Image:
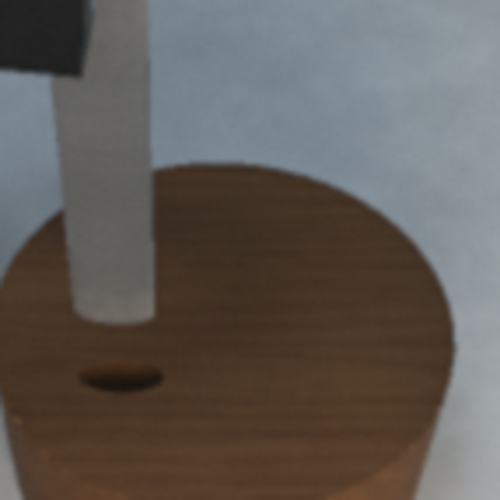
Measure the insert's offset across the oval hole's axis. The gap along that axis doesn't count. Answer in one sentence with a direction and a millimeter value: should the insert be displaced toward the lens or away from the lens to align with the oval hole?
It should be displaced 3 mm toward the lens.
